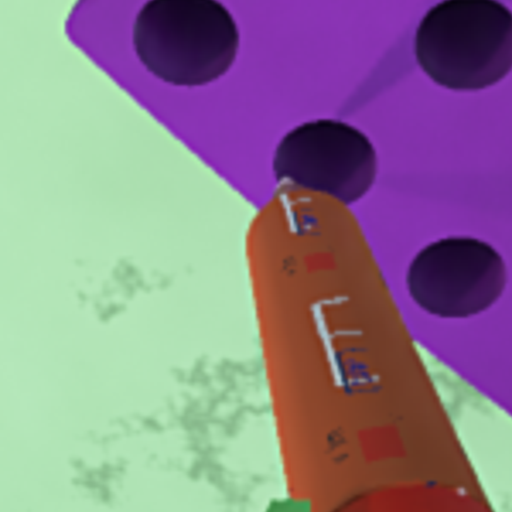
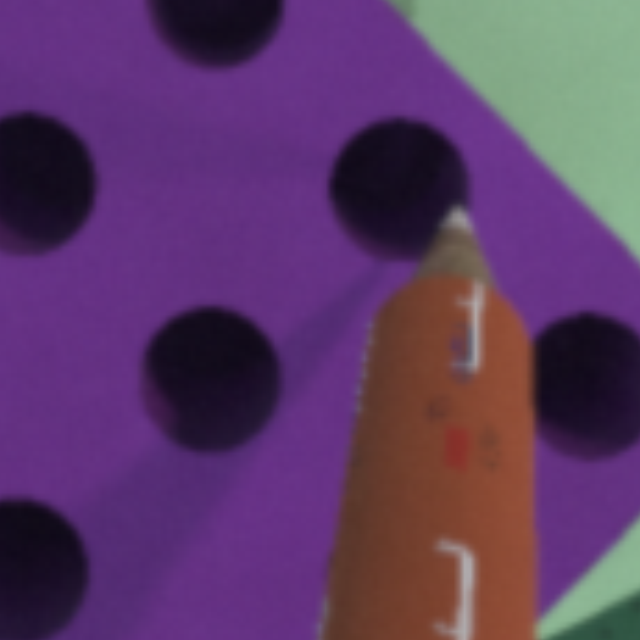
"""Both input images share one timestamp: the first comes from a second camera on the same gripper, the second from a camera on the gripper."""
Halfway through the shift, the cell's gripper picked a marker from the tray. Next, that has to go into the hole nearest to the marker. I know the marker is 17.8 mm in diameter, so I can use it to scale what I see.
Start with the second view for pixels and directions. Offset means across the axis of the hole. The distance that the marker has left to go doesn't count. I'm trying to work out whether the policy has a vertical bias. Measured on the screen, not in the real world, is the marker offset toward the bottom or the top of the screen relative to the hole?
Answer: Bottom

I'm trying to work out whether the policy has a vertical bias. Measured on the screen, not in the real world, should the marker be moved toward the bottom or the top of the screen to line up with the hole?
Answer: Top

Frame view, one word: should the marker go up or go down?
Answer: up

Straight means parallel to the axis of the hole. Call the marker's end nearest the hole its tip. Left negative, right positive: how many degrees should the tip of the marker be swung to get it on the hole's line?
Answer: -7°

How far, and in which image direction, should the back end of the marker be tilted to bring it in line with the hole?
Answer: 7° to the right

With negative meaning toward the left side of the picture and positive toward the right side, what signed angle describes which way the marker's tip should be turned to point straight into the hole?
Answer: -7°

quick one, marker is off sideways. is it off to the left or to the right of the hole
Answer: to the right

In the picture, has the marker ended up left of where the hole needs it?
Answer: No

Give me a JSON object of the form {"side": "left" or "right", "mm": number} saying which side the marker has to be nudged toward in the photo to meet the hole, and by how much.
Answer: {"side": "left", "mm": 7}

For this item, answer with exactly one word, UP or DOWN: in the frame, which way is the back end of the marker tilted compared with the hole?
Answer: DOWN

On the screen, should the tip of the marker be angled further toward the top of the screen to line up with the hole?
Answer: No
